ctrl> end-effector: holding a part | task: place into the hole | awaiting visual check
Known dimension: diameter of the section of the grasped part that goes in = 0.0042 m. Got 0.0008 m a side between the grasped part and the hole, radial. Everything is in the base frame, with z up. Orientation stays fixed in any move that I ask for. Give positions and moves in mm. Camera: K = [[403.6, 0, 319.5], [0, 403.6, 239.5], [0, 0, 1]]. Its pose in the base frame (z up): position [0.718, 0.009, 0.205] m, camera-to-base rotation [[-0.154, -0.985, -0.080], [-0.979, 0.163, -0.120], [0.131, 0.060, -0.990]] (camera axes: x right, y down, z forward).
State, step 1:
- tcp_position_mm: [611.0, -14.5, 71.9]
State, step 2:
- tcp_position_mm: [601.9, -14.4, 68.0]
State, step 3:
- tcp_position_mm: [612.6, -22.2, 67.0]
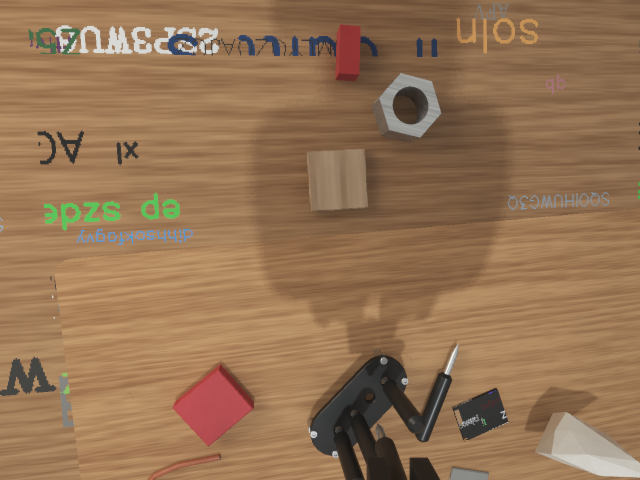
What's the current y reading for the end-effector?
-22.2 mm

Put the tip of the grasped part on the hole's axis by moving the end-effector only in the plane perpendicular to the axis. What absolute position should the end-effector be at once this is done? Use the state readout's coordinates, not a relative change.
[607.3, -27.5, 67.0]

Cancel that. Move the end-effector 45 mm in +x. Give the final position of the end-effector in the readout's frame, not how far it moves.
[657.6, -22.2, 67.0]
